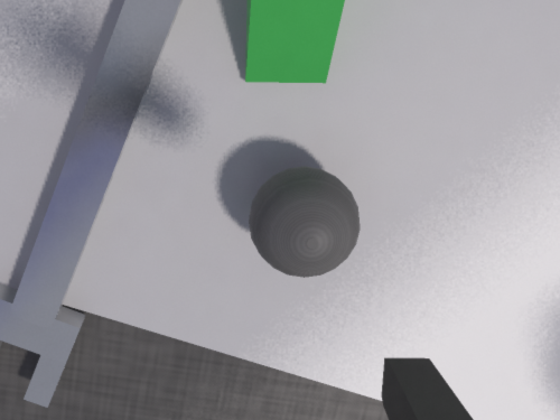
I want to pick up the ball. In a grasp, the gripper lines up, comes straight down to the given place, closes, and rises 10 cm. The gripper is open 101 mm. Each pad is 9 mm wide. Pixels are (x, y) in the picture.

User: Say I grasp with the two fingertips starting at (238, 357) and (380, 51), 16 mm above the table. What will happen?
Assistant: It's held firmly, and lifts cleanly.
